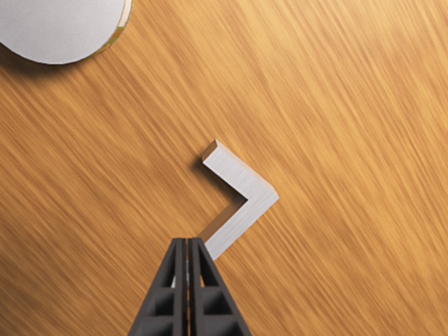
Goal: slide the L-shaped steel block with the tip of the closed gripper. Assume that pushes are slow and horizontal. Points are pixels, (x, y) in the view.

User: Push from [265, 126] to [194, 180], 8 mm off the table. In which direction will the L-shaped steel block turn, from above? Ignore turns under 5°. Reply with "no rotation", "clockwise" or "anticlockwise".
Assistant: anticlockwise
